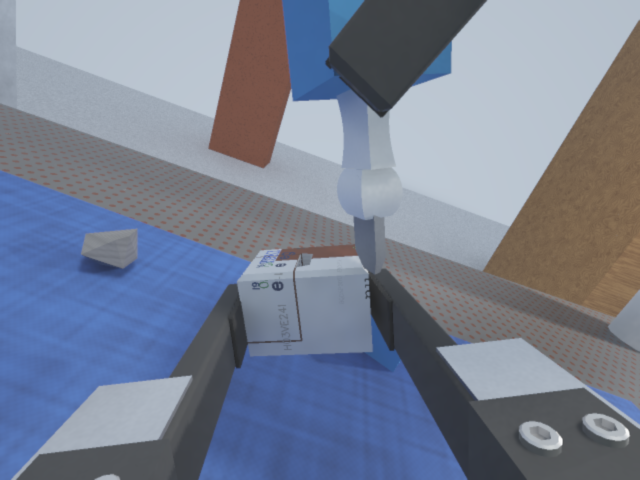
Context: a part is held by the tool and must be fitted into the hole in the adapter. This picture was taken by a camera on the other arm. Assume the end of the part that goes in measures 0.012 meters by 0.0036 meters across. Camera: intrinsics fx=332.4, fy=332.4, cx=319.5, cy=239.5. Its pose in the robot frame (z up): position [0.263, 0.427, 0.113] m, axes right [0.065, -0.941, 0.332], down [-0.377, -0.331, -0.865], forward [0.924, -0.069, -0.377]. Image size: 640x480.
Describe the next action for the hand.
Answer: Turn the part 24° clockwise, as seen from its back end. Move the part 19.3 mm left and 13.5 mm to the far side. Then push it straight in.
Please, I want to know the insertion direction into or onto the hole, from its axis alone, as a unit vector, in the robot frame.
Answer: [-0.10, -0.42, -0.90]
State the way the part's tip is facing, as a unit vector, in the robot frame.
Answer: [-0.11, -0.42, -0.90]
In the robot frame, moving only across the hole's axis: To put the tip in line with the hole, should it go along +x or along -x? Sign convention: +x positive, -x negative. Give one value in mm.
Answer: 12.3
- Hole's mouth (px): (304, 259)
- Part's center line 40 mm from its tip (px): (363, 114)
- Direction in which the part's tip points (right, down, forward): [0.09, 0.96, 0.27]
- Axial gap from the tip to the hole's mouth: 0.2 mm
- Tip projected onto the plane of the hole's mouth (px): (371, 270)
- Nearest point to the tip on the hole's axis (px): (304, 259)
